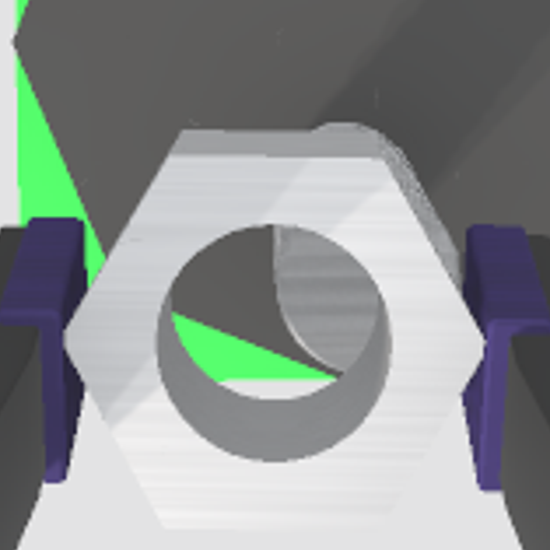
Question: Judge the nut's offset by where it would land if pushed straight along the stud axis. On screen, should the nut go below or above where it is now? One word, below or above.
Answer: below

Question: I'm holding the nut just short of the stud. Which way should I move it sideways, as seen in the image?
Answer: Right.
